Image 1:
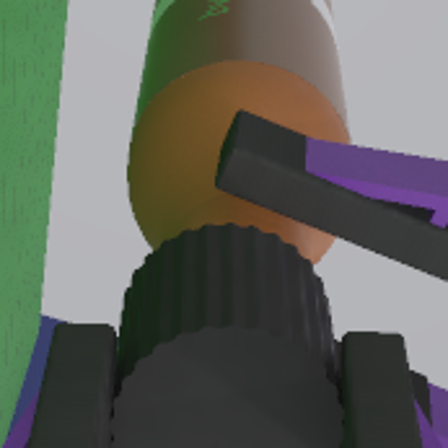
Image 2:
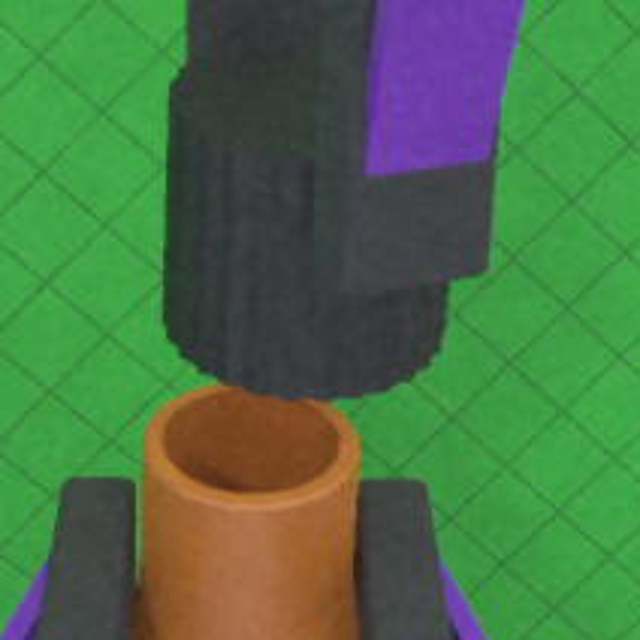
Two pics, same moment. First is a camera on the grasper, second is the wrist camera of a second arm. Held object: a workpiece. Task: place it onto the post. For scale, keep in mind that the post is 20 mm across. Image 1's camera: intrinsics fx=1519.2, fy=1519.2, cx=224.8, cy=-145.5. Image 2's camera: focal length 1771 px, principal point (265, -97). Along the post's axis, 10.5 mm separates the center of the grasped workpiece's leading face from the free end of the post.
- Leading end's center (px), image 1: (225, 317)
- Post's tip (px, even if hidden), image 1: (238, 310)
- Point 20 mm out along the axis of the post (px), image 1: (236, 401)
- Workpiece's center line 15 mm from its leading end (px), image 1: (226, 388)
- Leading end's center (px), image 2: (303, 319)
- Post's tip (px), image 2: (250, 439)
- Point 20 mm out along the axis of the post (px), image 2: (257, 242)
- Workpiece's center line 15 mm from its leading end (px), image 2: (311, 172)
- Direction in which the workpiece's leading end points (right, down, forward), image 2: [-0.04, 0.95, 0.32]
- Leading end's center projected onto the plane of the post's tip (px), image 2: (299, 419)
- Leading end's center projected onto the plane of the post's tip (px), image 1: (226, 273)

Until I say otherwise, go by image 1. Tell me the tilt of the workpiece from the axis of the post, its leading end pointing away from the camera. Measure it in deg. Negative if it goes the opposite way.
0

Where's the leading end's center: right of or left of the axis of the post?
Left

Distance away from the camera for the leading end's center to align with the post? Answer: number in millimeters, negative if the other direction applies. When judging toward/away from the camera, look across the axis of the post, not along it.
5

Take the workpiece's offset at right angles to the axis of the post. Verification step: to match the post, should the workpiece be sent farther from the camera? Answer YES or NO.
YES

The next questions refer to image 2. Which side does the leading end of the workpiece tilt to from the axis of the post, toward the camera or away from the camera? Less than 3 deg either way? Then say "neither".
neither
